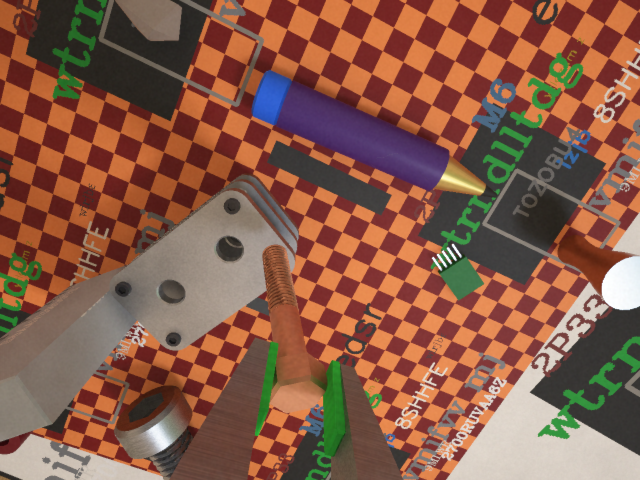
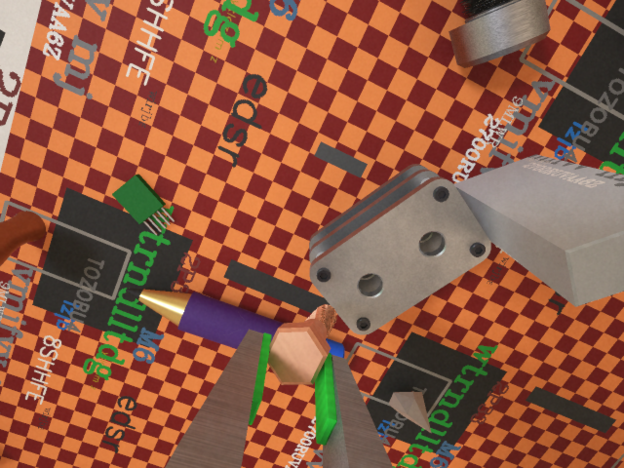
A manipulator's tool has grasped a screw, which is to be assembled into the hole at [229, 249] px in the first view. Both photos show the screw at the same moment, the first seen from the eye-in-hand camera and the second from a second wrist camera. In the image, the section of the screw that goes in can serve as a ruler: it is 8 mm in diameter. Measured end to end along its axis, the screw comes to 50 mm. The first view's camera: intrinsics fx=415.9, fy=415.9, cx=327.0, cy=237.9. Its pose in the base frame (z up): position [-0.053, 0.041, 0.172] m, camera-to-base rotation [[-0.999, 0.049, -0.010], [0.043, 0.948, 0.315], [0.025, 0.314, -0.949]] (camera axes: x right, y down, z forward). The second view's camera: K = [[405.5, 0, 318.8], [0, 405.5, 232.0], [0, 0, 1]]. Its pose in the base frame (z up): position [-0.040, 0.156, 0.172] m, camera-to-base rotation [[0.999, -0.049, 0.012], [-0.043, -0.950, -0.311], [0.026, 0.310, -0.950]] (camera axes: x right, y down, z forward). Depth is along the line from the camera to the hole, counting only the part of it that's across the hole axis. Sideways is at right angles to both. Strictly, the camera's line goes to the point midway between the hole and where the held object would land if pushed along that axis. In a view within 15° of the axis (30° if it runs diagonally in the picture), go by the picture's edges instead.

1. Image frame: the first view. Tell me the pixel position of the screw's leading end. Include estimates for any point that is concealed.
[274, 253]

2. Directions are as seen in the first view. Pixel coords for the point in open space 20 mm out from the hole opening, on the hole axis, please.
[215, 272]

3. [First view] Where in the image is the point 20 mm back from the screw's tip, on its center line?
[282, 299]

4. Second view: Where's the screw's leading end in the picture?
[325, 315]

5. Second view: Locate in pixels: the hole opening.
[370, 286]

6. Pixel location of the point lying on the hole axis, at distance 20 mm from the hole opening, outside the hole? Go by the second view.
[379, 312]

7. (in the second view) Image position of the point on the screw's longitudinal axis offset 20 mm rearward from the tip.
[316, 328]

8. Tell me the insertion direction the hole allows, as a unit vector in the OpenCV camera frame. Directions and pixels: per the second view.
[-0.03, -0.31, 0.95]

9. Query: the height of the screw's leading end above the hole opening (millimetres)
14.9

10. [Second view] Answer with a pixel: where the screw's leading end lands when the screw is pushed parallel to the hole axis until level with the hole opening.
[324, 295]

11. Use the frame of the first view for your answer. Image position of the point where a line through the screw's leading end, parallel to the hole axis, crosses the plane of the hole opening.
[278, 238]

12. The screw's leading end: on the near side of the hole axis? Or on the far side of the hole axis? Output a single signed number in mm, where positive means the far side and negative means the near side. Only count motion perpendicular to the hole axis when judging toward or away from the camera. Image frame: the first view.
-10.9

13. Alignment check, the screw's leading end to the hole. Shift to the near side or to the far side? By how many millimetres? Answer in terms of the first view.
10.9 mm to the far side

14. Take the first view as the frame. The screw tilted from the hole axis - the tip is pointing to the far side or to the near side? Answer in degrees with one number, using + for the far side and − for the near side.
-13.4

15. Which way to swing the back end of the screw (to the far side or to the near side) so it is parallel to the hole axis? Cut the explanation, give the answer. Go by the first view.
Near side

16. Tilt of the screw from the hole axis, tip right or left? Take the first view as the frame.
Left

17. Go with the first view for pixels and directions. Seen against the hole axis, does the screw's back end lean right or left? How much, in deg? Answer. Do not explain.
17.5° right
